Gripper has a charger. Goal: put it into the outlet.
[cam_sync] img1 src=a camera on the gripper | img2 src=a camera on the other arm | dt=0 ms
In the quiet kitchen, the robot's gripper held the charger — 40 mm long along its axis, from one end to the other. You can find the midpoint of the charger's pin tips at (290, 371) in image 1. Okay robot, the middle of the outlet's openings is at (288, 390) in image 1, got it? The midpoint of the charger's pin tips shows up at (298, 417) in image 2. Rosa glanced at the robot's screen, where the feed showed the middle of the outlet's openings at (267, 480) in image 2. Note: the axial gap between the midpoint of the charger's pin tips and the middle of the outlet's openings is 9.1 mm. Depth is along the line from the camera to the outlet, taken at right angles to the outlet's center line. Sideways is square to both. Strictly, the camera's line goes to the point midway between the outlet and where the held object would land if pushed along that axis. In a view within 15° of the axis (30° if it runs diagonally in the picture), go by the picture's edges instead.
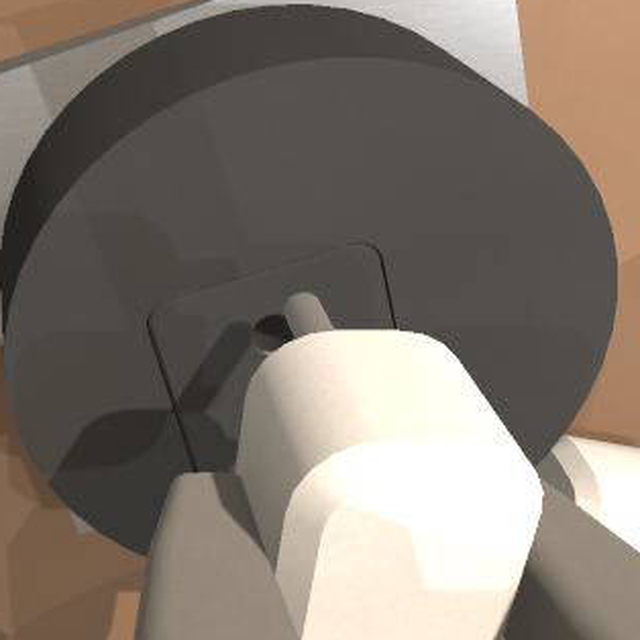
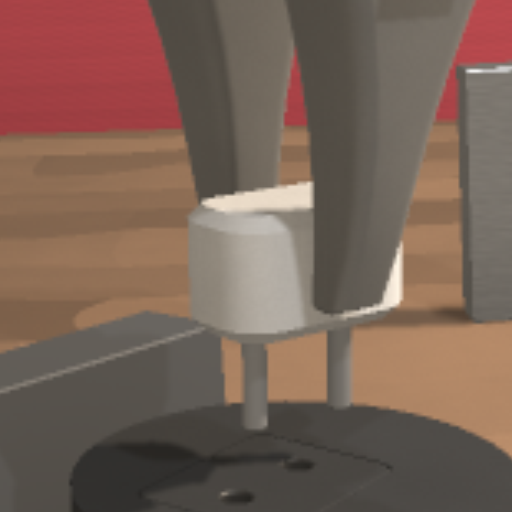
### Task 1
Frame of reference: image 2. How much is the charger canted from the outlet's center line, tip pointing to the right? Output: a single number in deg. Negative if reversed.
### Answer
1.5

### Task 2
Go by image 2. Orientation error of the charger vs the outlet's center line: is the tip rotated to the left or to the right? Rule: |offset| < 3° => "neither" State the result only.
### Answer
neither

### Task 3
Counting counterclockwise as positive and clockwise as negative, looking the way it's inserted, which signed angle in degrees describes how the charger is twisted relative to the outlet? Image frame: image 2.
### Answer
-19.1°

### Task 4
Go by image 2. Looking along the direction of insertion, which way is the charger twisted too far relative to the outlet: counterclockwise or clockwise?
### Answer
clockwise

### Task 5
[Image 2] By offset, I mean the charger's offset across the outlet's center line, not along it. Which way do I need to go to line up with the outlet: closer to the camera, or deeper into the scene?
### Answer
Closer to the camera.
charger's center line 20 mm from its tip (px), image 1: (336, 477)
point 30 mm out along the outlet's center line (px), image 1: (362, 545)
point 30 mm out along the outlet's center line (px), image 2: (269, 318)
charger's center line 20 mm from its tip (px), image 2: (297, 310)
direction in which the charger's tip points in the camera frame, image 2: [-0.01, 0.95, 0.31]
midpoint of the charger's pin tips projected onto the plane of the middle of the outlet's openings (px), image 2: (297, 463)
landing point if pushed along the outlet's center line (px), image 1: (271, 333)
